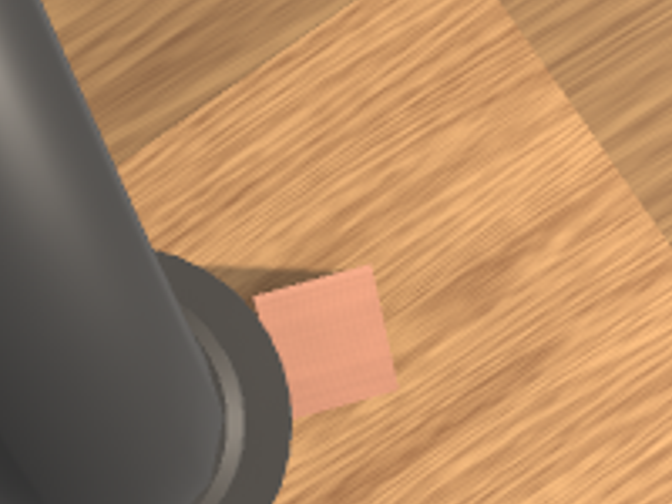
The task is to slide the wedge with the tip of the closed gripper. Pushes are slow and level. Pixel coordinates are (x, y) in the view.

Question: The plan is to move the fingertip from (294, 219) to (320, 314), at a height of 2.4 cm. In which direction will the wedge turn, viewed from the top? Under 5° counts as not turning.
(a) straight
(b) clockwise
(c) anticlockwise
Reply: a
